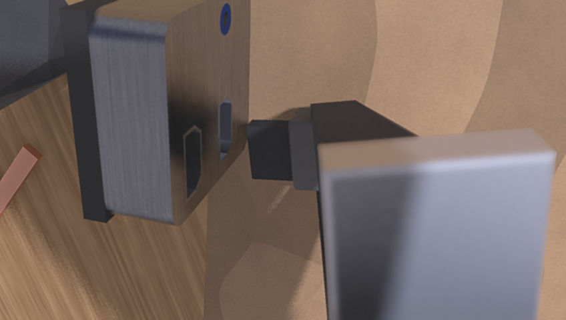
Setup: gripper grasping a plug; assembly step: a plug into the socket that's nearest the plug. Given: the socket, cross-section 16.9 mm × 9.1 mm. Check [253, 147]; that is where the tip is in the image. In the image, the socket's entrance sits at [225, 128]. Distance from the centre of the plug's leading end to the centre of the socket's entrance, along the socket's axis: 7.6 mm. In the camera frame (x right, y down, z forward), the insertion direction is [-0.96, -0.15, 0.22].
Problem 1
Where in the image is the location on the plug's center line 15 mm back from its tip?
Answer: [303, 148]
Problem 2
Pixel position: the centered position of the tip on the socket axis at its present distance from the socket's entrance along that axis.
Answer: [251, 131]
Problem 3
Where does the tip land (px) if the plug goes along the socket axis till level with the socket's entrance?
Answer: [228, 143]
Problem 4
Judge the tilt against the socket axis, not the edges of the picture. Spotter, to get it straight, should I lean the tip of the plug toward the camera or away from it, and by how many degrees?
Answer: Toward the camera, 3°
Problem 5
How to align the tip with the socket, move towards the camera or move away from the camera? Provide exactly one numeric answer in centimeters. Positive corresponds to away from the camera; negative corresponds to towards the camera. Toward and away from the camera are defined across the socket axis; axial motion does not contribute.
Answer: -0.46
